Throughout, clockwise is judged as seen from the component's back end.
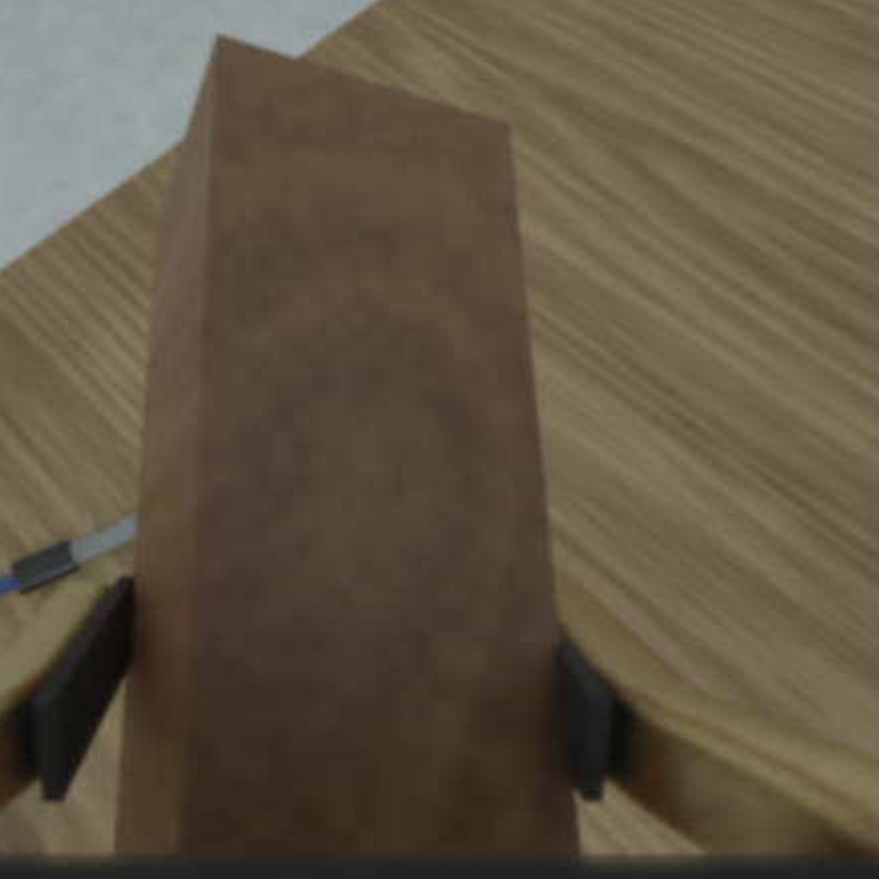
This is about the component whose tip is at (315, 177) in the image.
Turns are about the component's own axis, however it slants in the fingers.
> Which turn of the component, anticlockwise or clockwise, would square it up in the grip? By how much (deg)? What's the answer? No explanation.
22° anticlockwise
